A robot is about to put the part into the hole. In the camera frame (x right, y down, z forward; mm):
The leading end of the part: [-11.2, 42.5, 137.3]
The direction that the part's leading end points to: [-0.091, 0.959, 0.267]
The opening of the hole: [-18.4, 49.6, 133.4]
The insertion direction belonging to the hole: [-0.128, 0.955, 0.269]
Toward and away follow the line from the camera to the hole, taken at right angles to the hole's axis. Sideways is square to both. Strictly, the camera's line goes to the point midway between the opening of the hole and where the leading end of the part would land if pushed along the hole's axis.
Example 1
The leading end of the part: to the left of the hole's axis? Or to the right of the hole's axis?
Right

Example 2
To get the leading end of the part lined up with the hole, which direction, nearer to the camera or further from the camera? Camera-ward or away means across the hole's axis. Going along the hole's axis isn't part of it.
Nearer

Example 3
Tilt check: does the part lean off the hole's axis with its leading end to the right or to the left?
Right
